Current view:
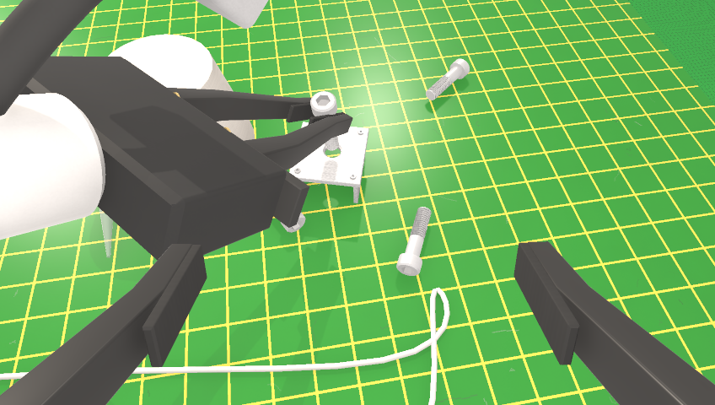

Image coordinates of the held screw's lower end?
(332, 144)
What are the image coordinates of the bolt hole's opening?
(332, 150)
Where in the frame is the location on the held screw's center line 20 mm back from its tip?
(328, 127)
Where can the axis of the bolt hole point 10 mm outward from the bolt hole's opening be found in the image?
(332, 140)
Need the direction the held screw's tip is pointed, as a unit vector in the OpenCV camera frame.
[0.07, 0.44, 0.89]
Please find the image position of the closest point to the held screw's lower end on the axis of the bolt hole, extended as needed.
(332, 141)
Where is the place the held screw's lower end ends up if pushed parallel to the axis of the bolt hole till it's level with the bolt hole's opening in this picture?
(332, 153)
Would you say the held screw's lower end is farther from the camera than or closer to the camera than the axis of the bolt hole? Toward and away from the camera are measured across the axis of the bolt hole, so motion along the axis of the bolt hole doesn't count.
closer
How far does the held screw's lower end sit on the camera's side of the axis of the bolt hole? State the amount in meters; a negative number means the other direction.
0.0031
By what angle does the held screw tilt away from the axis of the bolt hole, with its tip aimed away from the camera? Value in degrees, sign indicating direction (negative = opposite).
7.7
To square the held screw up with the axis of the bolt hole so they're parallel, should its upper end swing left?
no
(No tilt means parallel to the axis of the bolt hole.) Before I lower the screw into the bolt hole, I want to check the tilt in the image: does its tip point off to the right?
Yes
